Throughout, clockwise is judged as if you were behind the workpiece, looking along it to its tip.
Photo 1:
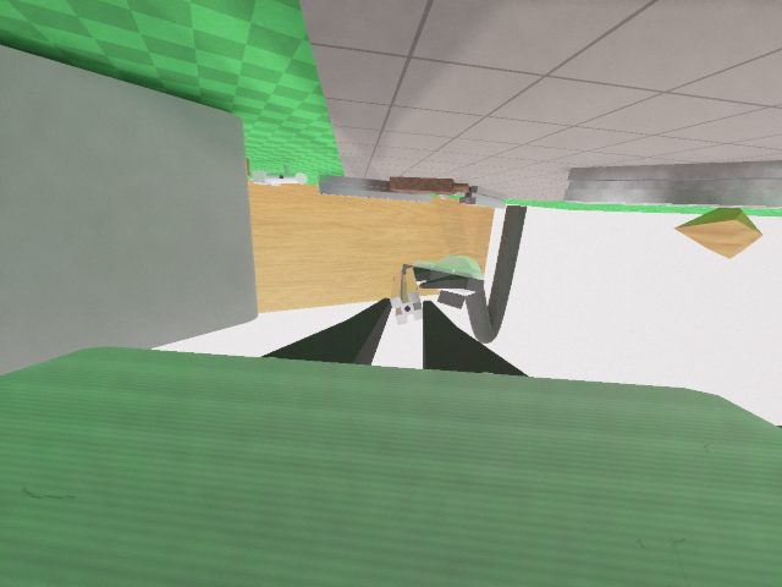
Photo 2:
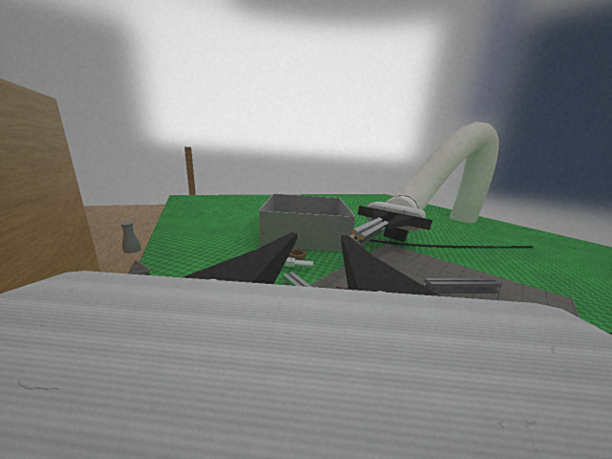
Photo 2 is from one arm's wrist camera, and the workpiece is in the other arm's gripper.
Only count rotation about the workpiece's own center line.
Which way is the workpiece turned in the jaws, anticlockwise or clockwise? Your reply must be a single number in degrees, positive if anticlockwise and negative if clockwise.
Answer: 18
